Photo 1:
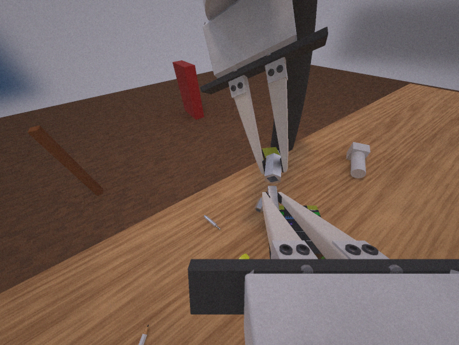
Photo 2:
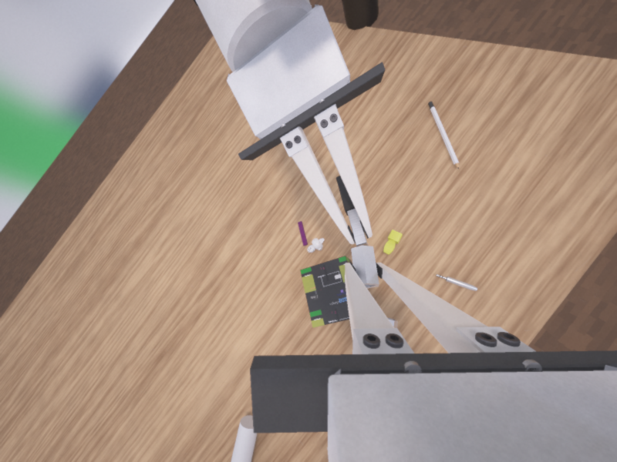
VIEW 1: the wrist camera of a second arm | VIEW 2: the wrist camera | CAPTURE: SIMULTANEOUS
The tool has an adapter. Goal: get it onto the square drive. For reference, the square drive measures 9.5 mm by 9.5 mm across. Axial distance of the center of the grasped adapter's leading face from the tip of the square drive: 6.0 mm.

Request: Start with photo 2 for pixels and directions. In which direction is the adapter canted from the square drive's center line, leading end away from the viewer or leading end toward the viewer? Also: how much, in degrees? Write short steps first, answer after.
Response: If it were straight, the adapter would be seen about 69° from end-on
It's seen about 70° from end-on
Its back end leans 70 - 69 = 1° away from the viewer, so its leading end points toward the viewer
Answer: toward, 1°
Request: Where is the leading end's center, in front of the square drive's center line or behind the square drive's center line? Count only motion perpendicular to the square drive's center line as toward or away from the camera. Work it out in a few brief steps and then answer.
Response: Photo 2: leading end at (362, 249), square drive at (362, 246)
Photo 1: leading end at (272, 179), square drive at (271, 187)
Let g be the gap along the axis, d the offset away from photo 2's camera, and s the offset to the right in photo 2
s ≈ -1.1 mm
In photo 2 it looks 2.6 mm out along the axis: 0.93 g + 0.37 d = 2.6
In photo 1 it looks 9.1 mm out along the axis: 0.86 g - 0.5 d + 0.06 s = 9.1
Solving: g = 6.0 mm, d = -8.0 mm
Answer: in front
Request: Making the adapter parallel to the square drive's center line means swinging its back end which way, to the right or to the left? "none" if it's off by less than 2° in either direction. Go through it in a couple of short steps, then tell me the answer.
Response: Leading end at (362, 249)
30 mm back along its center line: (366, 285)
If it were straight, that would be at (372, 285)
The difference has a component of 5.3 px to the left
At about 1.33 px/mm, that's 5.3 / 1.33 = 4.0 mm
Its back end leans asin(4.0 / 30) = 8° that way, so its leading end points to the right
Answer: right
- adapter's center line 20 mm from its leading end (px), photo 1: (273, 165)
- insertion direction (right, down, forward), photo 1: [-0.07, 0.81, -0.58]
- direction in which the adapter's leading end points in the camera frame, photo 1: [-0.20, 0.80, -0.56]
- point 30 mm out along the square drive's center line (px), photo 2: (372, 279)
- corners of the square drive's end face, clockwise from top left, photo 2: (357, 245), (366, 243), (367, 246), (358, 248)
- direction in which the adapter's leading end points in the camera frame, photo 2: [-0.01, -0.90, 0.44]
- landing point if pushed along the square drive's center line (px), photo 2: (360, 243)
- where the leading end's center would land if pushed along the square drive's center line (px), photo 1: (273, 183)
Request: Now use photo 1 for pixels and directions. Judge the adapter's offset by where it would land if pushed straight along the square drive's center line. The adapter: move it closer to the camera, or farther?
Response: Farther
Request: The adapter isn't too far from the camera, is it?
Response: No, it isn't.
